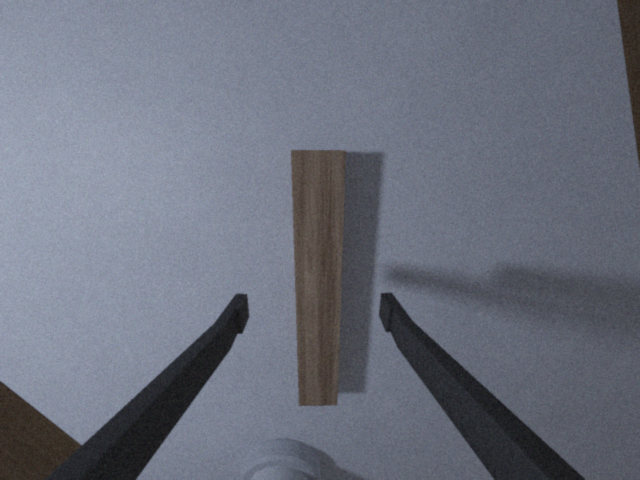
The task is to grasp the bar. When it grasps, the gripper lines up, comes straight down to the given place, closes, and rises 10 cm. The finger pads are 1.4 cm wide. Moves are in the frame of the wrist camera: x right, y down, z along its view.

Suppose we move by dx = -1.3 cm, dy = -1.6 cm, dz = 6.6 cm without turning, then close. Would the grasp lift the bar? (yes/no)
yes

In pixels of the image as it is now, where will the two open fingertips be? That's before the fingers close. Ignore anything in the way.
[255, 263] and [343, 263]

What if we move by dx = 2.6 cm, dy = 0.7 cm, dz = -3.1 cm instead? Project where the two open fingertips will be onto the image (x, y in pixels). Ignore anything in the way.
[288, 342] and [458, 340]
